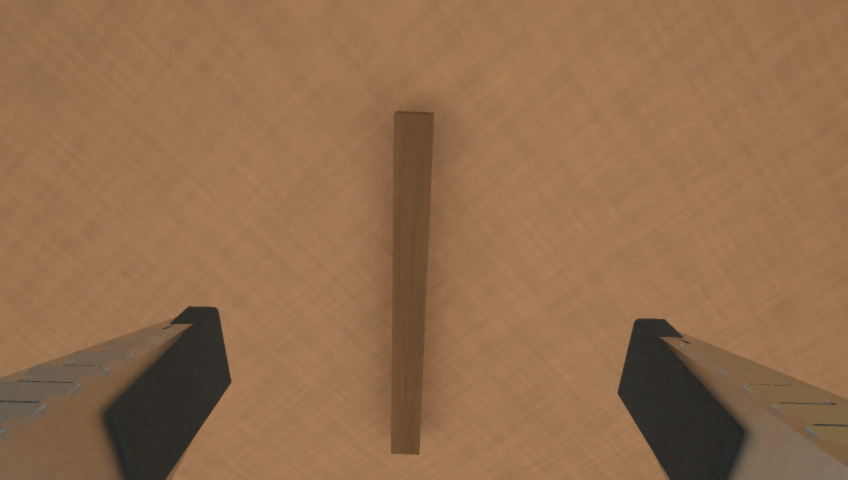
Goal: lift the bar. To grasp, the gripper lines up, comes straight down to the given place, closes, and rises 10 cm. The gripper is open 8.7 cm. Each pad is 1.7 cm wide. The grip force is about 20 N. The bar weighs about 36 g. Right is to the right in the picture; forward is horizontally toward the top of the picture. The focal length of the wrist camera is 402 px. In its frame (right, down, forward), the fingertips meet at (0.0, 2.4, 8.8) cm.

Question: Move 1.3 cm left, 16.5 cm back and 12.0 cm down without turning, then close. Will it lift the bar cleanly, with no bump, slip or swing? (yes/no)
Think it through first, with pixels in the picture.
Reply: Open fingertips: (339, 449) and (474, 453)
Their height above the table: 0.8 cm
Way in: clear.
The fingers overlap it by 0.9 cm from their tips.
Width at the pads: 1.7 cm
Once gripped, the pads press on it head-on.
Weight: about 36 g
Center of mass: (409, 304), 10.0 cm horizontally from the middle of where it's gripped
The pads can hold that.
Answer: yes

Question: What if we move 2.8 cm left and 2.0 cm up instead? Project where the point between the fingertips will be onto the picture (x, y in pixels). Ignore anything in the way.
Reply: (261, 420)

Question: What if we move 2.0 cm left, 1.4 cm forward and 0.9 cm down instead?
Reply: (339, 276)

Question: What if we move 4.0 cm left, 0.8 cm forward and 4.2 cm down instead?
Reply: (299, 245)

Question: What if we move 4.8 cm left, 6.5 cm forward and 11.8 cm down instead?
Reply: (318, 60)

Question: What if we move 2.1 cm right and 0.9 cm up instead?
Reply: (529, 381)
